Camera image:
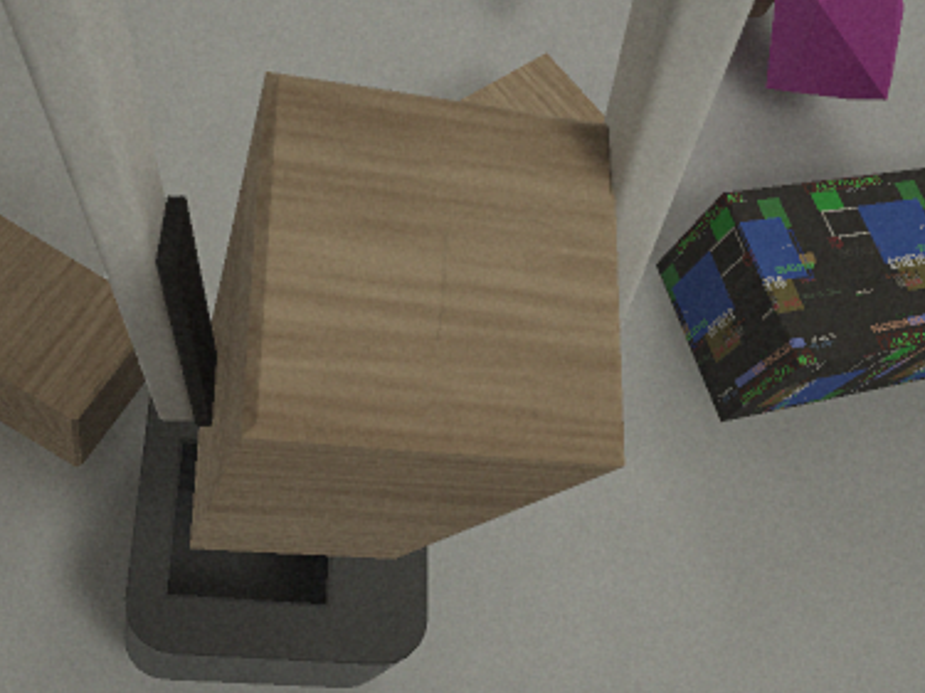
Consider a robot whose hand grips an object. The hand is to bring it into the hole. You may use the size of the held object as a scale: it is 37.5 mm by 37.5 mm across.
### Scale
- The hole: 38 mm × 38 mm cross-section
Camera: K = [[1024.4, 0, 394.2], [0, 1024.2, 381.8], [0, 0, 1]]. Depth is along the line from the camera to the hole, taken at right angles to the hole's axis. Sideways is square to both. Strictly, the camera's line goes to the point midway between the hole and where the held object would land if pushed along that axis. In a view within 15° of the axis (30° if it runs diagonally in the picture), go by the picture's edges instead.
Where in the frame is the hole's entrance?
(253, 521)

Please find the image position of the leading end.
(298, 454)

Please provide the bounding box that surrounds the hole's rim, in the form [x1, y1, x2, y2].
[167, 441, 333, 603]

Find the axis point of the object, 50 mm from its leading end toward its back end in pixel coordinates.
(350, 387)

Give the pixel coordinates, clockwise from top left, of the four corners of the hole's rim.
(183, 441), (333, 455), (327, 603), (167, 593)

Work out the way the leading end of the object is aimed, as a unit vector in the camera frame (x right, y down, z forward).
[-0.24, 0.26, 0.94]

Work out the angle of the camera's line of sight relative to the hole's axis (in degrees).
17°

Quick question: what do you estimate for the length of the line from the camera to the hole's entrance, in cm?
25.6 cm

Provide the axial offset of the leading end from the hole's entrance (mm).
63.7 mm

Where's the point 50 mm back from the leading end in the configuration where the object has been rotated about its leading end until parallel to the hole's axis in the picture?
(352, 338)

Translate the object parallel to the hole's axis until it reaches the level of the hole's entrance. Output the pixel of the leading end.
(257, 541)

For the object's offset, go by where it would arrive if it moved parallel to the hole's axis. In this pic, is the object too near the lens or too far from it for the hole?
Too near

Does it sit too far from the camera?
No.

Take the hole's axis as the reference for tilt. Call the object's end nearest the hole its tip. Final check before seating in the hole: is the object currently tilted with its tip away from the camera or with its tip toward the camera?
It is tilted with its tip 8° away from the camera.

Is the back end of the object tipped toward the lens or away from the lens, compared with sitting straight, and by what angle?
Toward the lens, 8°

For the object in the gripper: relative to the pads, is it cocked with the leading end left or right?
Left
